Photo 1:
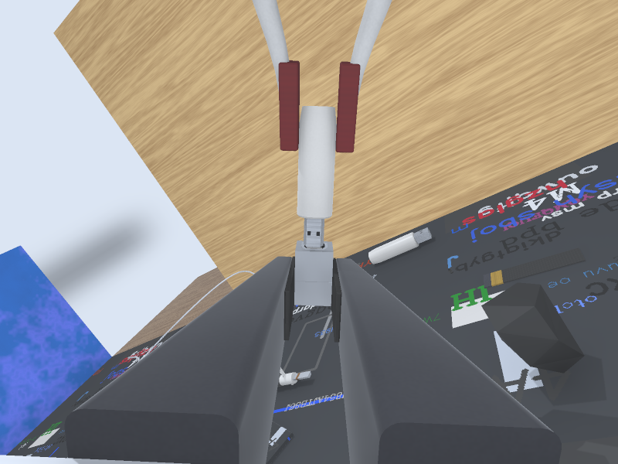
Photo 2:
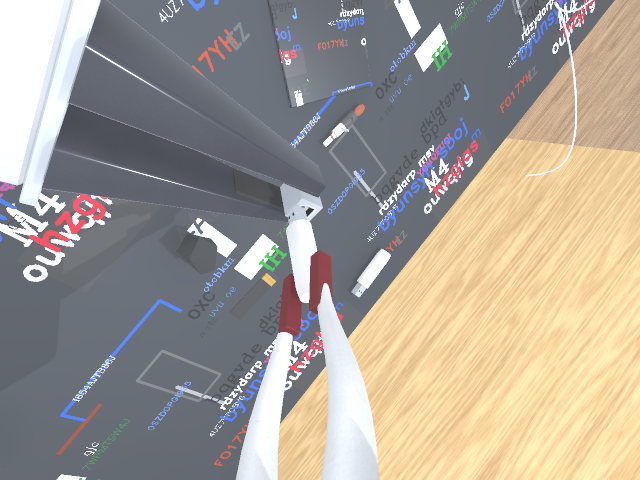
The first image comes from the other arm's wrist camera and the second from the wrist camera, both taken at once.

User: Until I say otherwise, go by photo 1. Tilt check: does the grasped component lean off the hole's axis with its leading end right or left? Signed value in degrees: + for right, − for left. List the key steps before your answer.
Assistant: Leading end at [313, 244]
50 mm back along its center line: [318, 114]
If it were straight, that would be at [317, 114]
The difference has a component of 1.0 px right
At about 2.72 px/mm, that's 1.0 / 2.72 = 0.4 mm
Its rear end leans asin(0.4 / 50) = 0° that way
Answer: 0

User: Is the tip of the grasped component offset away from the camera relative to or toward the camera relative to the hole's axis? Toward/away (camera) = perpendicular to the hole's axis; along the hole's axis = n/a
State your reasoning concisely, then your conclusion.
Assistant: Photo 1: leading end at [313, 244], hole at [314, 246]
Photo 2: leading end at [295, 210], hole at [304, 211]
Let g be the gap along the axis, d the offset away from photo 1's camera, and s the offset to the right in photo 1
s ≈ -0.4 mm
In photo 1 it looks 0.6 mm out along the axis: 0.95 g + 0.3 d = 0.6
In photo 2 it looks -4.6 mm across the axis (right is positive): 0.69 d - 0.73 s = -4.6
Solving: g = 2.9 mm, d = -7.1 mm
Answer: toward

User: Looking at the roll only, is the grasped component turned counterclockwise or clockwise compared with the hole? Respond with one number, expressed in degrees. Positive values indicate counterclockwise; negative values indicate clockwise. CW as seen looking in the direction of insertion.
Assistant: -2
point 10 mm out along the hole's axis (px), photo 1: [315, 223]
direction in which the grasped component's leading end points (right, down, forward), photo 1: [-0.03, 0.96, 0.26]
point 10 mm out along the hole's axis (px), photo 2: [307, 225]
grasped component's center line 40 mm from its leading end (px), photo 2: [307, 272]
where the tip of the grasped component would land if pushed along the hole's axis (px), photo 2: [294, 207]
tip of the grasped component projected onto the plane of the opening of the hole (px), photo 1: [313, 251]
